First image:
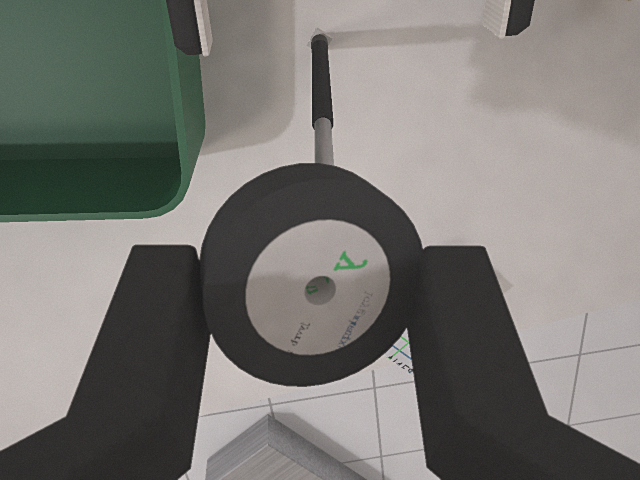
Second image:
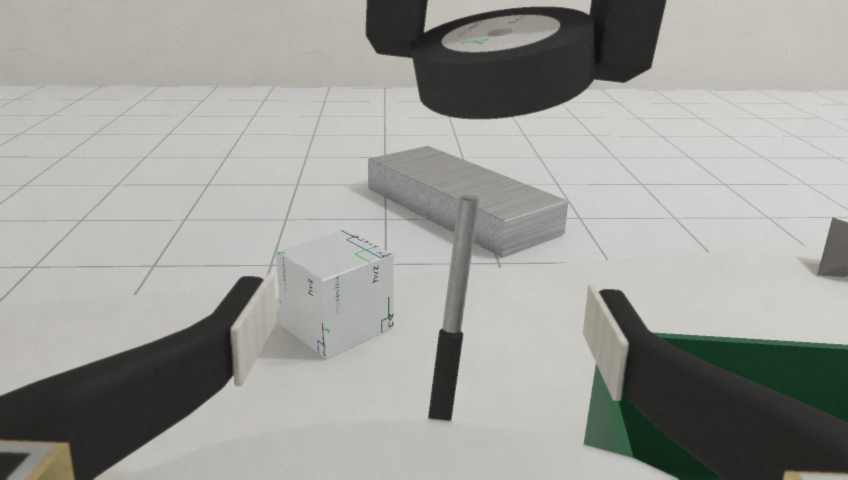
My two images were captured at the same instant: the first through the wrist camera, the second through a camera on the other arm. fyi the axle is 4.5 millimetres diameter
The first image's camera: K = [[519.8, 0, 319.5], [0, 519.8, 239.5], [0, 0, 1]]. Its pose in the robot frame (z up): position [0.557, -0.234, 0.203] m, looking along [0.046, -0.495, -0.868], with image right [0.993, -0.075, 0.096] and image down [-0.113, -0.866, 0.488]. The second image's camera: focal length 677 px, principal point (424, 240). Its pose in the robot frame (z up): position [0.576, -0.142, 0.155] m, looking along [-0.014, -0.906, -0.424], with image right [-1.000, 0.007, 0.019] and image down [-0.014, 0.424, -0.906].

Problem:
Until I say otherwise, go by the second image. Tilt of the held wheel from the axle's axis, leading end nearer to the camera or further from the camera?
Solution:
further

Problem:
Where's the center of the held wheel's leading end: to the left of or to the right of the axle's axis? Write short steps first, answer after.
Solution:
Leading end at (505, 86), axle at (469, 196)
Gap along the axis ≈ 24.2 mm
Pushed straight on, it lands at (489, 199)
Its miss has a component of 20.3 px to the right
Scale that way ≈ 4.61 px/mm
Offset = 20.3 / 4.61 = 4.4 mm
Answer: right

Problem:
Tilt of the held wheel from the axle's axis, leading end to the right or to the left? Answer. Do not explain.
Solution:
right

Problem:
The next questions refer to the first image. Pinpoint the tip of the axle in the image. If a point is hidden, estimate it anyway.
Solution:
(325, 189)

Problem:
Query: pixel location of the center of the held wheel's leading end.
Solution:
(303, 262)

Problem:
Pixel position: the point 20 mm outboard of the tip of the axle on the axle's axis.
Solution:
(327, 247)

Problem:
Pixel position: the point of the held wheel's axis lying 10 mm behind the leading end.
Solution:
(318, 287)

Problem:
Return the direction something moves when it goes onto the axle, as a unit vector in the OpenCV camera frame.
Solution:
[-0.01, -0.61, 0.79]

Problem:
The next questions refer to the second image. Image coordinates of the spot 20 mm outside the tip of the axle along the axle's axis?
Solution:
(481, 104)

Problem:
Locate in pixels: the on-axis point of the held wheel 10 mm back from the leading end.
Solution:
(500, 37)

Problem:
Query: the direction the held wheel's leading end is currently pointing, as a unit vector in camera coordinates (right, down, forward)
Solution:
[0.17, 0.84, 0.52]

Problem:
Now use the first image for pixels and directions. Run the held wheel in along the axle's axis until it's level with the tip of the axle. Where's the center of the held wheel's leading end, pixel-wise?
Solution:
(304, 189)

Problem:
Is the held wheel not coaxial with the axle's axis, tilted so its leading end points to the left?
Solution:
yes

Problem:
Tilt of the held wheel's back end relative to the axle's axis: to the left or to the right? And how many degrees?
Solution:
right, 15°
